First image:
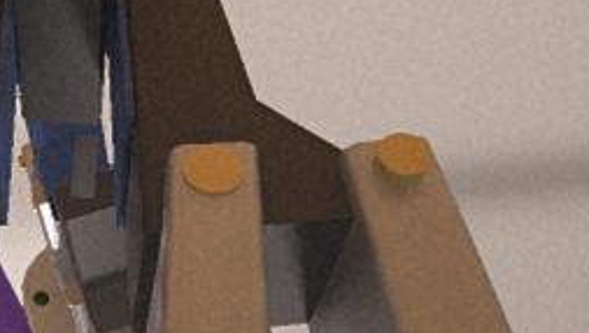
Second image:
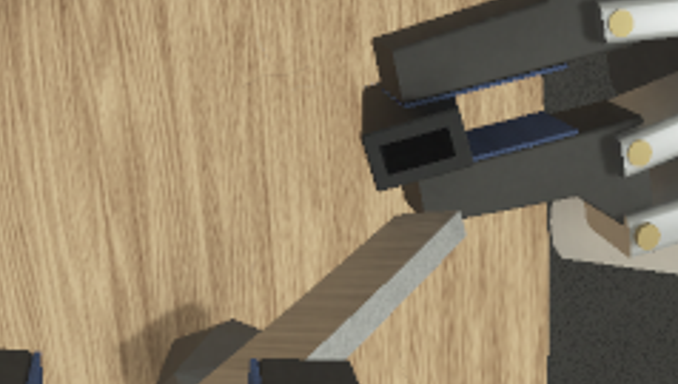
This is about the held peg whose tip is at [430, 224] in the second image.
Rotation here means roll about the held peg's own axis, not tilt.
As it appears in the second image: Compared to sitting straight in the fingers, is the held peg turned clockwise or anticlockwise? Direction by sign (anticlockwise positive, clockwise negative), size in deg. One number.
27

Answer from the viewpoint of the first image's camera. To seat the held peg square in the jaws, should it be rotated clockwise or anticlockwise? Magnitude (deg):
27° anticlockwise

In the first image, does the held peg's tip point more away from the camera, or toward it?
Toward
